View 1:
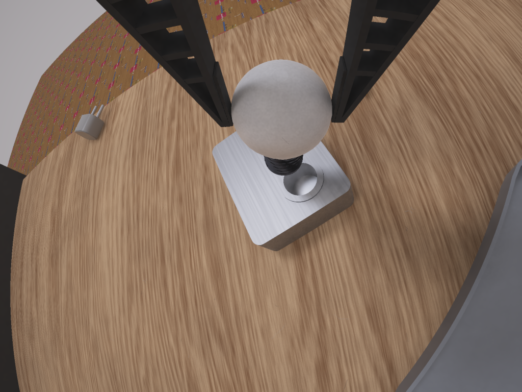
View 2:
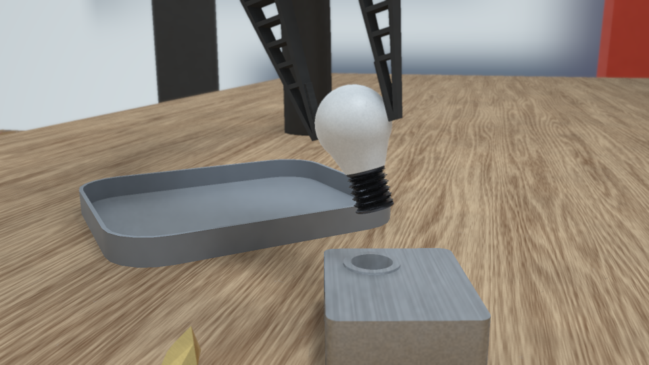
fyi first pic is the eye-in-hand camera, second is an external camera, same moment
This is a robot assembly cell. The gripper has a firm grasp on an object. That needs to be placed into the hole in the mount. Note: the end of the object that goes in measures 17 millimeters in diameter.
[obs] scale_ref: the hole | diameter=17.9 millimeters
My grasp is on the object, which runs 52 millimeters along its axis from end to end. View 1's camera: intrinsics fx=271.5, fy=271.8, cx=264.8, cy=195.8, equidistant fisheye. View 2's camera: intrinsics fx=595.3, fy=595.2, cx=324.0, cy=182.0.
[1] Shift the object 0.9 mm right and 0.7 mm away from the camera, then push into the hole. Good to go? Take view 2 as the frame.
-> Not yet. That move goes the wrong way. Swing the object's upper end 15 deg right and 8 deg towards the camera, pivoting on its lower end. Shift the object 0.9 mm left and 0.7 mm away from the camera. Then guide it straight in.
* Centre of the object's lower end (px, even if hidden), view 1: (283, 158)
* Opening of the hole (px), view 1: (300, 178)
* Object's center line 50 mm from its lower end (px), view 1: (280, 81)
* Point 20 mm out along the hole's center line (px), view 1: (288, 162)
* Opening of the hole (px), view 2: (371, 261)
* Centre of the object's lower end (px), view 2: (375, 209)
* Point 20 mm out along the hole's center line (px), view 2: (372, 216)
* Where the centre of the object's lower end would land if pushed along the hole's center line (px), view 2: (374, 262)
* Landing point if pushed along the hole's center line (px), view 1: (297, 178)
